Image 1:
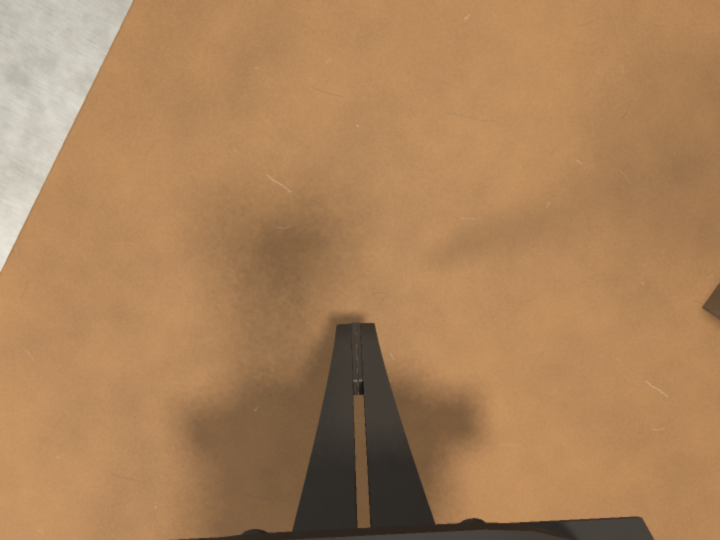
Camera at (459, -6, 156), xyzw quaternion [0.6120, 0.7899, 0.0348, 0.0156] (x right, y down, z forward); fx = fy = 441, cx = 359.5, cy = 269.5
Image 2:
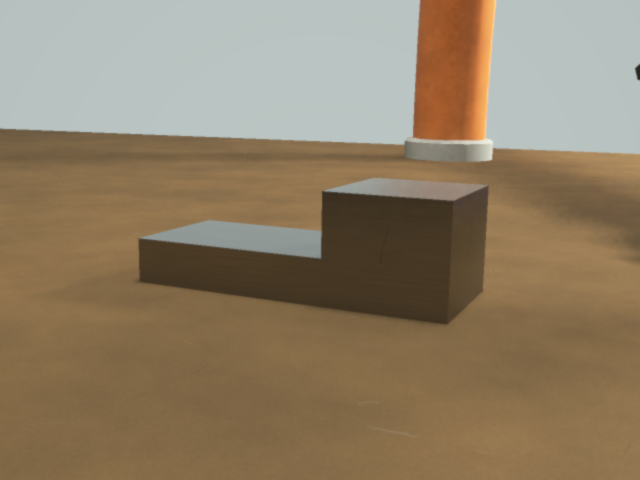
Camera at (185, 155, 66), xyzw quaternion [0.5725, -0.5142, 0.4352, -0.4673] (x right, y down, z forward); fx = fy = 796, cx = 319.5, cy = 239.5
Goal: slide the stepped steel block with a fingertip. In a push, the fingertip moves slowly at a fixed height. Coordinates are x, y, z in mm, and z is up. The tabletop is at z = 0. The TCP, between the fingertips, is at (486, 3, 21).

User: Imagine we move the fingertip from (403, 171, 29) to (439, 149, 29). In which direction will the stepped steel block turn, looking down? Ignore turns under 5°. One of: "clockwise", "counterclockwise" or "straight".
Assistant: counterclockwise

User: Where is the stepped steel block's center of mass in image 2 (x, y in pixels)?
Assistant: (341, 250)
